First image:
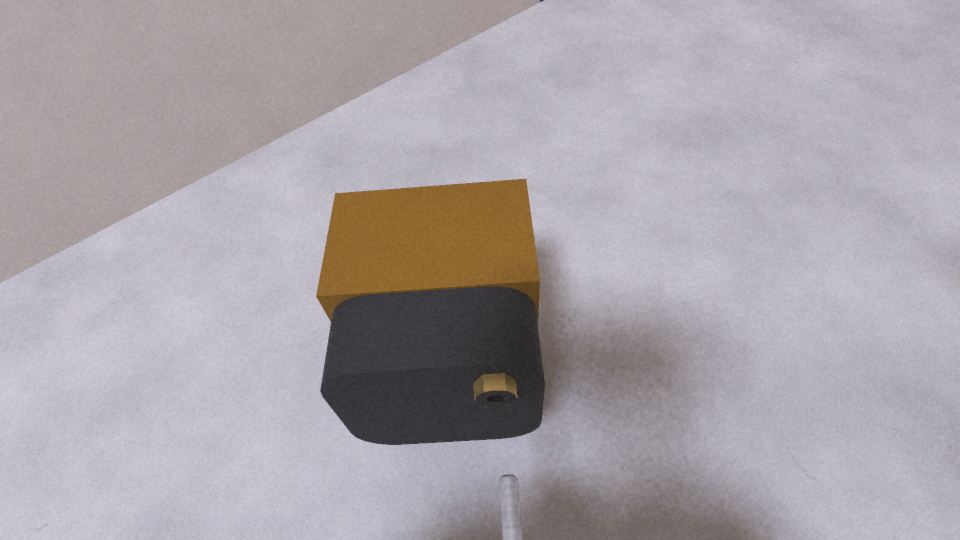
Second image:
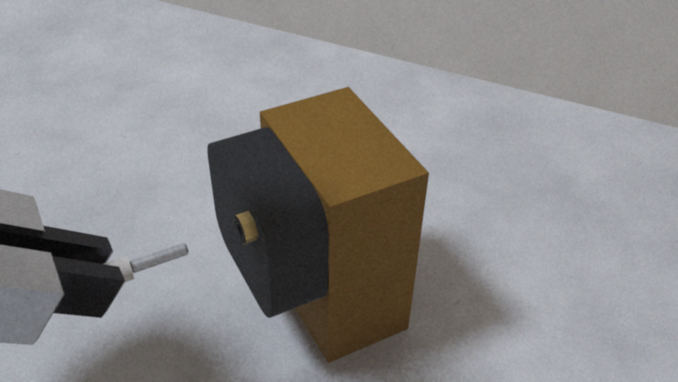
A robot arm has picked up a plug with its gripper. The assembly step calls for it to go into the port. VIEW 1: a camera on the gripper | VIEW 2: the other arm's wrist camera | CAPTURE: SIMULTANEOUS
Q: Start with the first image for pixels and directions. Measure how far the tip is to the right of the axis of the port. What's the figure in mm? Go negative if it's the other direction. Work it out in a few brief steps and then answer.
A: Tip at (508, 476), port at (495, 398)
Gap along the axis ≈ 18.3 mm
Pushed straight in, it lands at (502, 395)
Its miss has a component of 7.0 px to the right
Scale that way ≈ 4.21 px/mm
Offset = 7.0 / 4.21 = 1.7 mm
So: 1.7

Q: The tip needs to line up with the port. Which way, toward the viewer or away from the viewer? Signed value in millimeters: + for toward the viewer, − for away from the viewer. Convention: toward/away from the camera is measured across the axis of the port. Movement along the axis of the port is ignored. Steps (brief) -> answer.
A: The first image: tip at (508, 476), port at (495, 398)
The second image: tip at (187, 248), port at (240, 229)
Let g be the gap along the axis, d the offset away from the first image's camera, and s the offset to the right in the first image
s ≈ 1.7 mm
In the first image it looks 16.3 mm out along the axis: 0.92 g + 0.39 d = 16.3
In the second image it looks 0.2 mm across the axis (down is positive): 0.69 d + 0.72 s = 0.2
Solving: g = 18.3 mm, d = -1.5 mm
So: -1.5

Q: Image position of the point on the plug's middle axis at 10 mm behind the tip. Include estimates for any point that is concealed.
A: (511, 527)

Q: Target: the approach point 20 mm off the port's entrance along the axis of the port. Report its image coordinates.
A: (501, 486)

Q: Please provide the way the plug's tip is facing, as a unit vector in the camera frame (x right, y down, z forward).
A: [-0.03, -0.80, 0.60]

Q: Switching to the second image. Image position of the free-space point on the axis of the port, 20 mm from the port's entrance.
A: (180, 249)

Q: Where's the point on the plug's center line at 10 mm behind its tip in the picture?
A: (156, 258)

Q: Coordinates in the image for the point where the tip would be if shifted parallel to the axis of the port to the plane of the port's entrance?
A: (241, 229)
